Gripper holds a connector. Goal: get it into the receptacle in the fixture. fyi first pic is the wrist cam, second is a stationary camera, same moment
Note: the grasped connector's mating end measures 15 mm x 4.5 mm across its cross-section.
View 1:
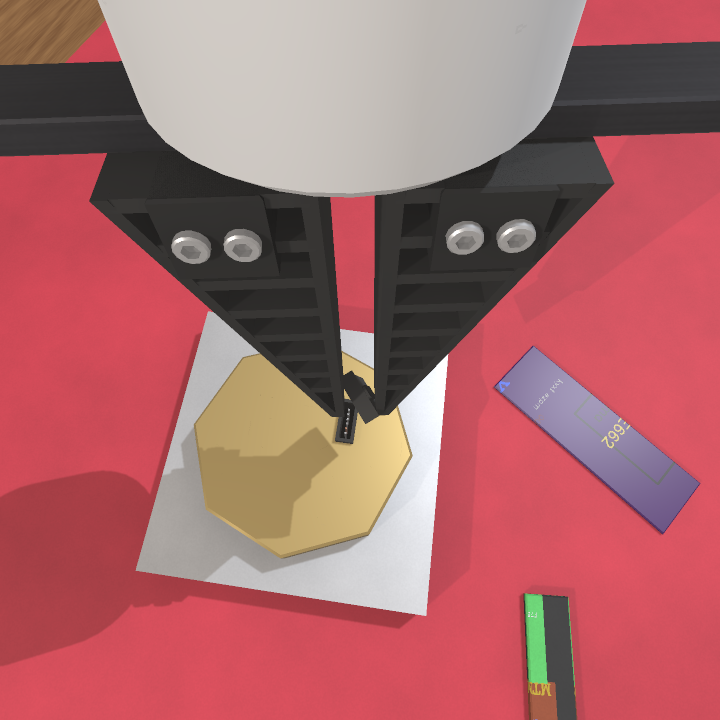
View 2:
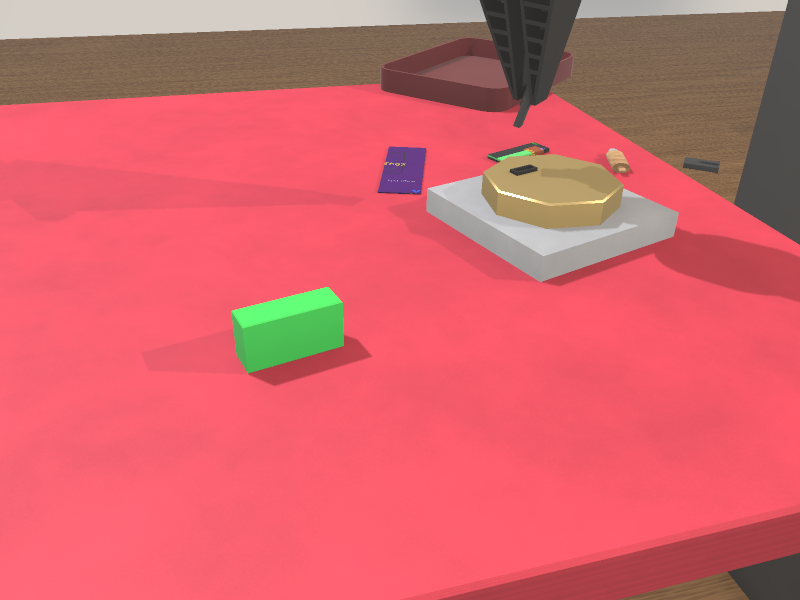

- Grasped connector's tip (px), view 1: (367, 398)
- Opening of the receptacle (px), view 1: (347, 420)
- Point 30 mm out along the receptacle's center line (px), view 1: (346, 399)
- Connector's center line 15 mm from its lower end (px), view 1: (362, 397)
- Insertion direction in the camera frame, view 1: [-0.01, 0.36, 0.93]
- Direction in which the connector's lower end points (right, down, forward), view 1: [0.12, 0.09, 0.99]
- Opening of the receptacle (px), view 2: (523, 168)
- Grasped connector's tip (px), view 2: (517, 125)
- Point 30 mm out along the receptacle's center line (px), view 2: (528, 124)
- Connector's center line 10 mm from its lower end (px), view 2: (523, 110)
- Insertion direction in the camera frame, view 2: [-0.02, 0.85, 0.52]
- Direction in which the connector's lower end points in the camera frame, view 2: [-0.31, 0.85, 0.42]
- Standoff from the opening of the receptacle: 27 mm
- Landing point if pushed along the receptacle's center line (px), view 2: (513, 165)
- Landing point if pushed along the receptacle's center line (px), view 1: (366, 417)

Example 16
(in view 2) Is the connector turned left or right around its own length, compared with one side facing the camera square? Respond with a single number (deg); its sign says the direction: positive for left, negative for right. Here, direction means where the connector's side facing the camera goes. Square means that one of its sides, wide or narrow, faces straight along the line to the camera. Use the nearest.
5

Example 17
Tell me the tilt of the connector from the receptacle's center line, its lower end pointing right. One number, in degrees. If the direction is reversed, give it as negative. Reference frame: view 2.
-16

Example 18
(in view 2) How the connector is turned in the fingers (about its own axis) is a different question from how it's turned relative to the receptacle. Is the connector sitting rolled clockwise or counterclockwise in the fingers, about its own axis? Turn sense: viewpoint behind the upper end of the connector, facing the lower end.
Counterclockwise

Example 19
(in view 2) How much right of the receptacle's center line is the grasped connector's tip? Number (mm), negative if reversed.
-7

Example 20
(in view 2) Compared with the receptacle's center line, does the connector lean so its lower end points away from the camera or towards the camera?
Towards

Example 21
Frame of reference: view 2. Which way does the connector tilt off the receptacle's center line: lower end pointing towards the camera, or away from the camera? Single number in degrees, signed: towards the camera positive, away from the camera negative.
8

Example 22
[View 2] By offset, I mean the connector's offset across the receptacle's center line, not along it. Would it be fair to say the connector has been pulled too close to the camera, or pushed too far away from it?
pushed

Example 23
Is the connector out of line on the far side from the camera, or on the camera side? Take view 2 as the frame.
On the far side from the camera, 4 mm.

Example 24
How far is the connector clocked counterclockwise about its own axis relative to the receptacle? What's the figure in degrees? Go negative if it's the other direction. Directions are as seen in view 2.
39

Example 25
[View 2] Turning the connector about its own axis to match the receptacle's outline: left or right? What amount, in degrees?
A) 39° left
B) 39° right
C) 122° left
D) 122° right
A

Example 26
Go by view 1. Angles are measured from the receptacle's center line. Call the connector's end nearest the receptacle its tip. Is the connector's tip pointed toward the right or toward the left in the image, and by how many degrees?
Toward the right, 8°

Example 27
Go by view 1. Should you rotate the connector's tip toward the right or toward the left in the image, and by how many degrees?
Toward the left, 8°

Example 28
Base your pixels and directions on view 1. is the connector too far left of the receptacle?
no

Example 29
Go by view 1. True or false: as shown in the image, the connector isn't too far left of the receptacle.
True
